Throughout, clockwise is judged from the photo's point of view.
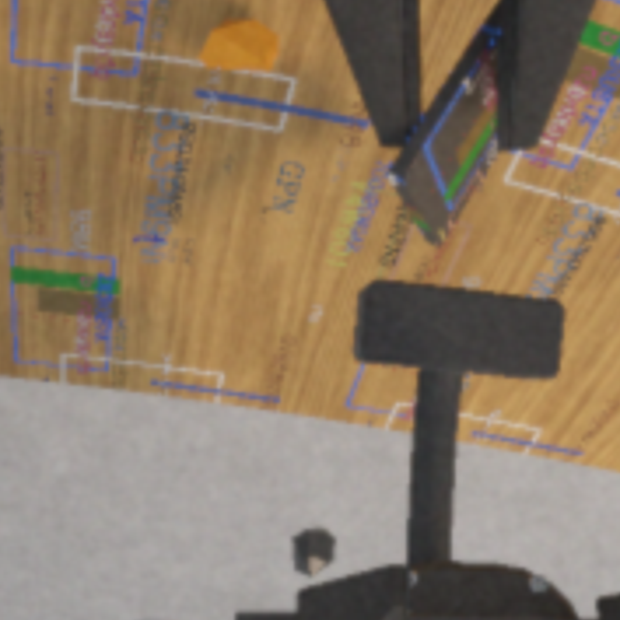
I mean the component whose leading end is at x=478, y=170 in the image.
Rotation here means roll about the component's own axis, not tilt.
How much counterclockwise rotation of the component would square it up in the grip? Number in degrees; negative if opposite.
+29.4
